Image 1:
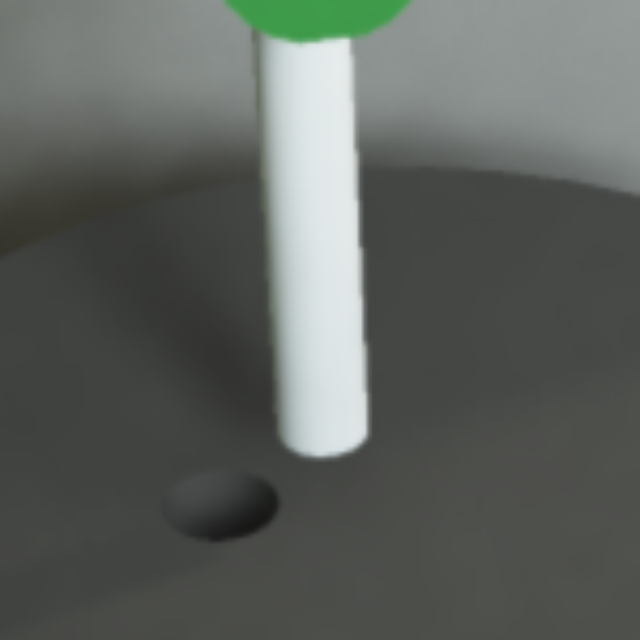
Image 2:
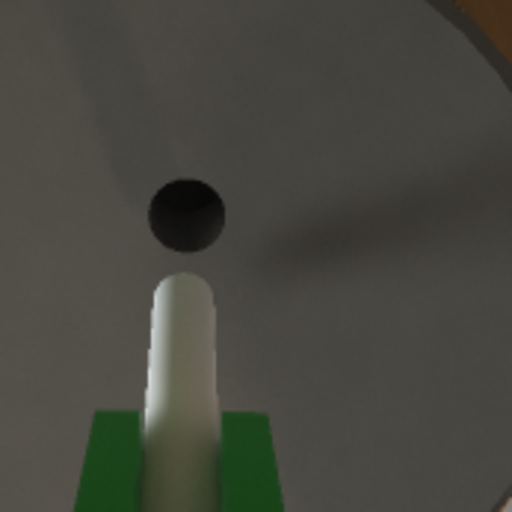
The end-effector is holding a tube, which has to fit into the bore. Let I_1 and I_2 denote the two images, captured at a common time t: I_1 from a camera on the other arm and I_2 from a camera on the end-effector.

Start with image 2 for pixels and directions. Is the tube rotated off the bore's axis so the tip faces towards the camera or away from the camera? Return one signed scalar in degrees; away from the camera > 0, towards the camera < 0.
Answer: 0
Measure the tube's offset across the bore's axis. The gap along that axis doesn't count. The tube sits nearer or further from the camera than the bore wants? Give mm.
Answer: Further, 7.8 mm.
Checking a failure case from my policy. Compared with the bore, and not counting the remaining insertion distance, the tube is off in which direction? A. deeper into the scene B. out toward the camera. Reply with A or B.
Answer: A
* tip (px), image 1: (322, 429)
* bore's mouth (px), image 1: (220, 505)
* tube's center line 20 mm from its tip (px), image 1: (309, 196)
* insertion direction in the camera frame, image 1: [-0.05, 0.76, 0.65]
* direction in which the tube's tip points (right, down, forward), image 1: [-0.05, 0.76, 0.65]
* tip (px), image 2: (183, 301)
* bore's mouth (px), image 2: (186, 216)
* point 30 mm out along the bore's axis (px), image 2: (185, 312)
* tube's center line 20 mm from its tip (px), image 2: (182, 374)
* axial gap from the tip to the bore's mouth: 6.1 mm
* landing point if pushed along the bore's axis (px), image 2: (184, 282)
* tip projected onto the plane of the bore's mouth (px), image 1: (326, 495)
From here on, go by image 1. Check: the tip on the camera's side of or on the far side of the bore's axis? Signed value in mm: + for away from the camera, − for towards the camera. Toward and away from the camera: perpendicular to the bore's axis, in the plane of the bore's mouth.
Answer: 0.3
